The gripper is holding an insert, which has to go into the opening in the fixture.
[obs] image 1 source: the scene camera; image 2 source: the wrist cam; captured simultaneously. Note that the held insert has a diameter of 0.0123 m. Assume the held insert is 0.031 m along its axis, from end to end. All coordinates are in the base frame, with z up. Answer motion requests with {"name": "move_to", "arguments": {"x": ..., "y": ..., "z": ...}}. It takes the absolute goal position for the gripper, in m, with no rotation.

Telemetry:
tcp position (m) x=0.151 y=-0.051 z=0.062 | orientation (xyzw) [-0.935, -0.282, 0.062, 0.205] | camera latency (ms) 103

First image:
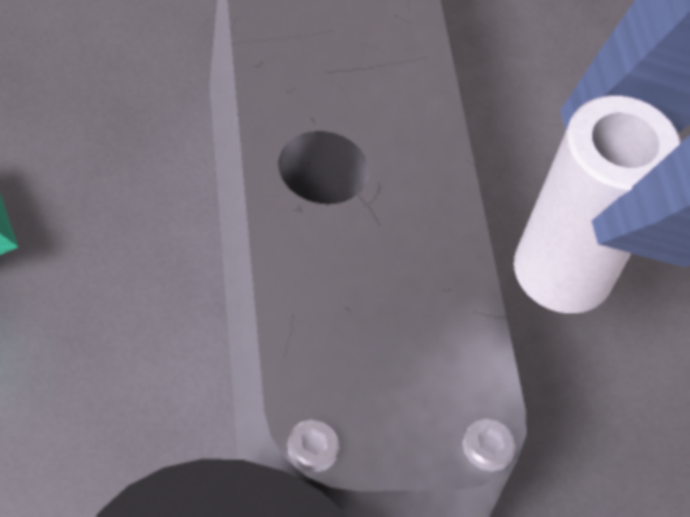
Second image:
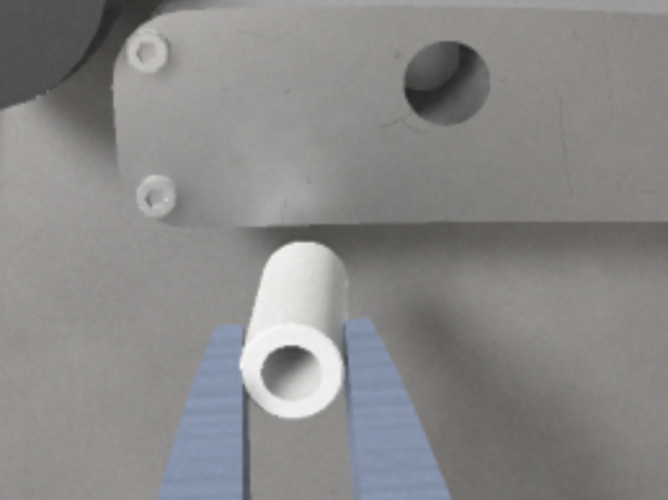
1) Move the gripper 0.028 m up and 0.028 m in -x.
{"name": "move_to", "arguments": {"x": 0.123, "y": -0.051, "z": 0.090}}
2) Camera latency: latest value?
103 ms
